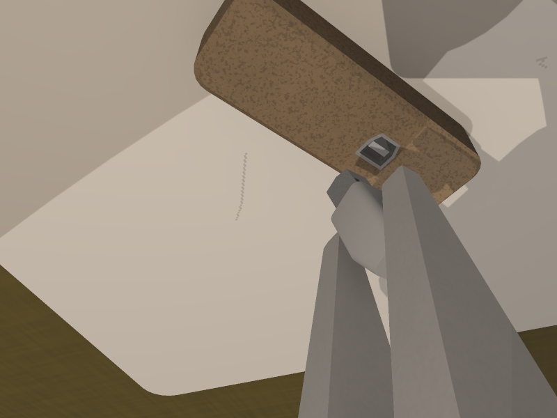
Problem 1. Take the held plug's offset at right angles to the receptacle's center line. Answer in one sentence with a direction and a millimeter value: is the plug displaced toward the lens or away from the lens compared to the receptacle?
It is displaced 10 mm toward the lens.
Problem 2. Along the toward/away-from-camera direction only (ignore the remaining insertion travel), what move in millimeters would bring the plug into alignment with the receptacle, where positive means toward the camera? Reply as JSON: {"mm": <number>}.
{"mm": -10}
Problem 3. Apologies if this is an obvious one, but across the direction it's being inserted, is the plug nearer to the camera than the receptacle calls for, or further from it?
nearer
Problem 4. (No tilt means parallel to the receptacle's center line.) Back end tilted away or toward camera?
toward
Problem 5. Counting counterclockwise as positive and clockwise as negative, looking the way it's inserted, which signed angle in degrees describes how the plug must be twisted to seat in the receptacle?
-5.7°
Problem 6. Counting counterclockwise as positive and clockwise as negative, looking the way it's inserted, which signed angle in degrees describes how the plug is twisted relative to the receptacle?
5.7°
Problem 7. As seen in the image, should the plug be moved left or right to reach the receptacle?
Right
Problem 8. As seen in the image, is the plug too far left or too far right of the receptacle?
Too far left
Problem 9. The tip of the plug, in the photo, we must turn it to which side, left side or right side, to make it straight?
right
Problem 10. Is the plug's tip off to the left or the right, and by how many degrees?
The left, 13.9°
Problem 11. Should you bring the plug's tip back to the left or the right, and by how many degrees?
The right, 13.9°
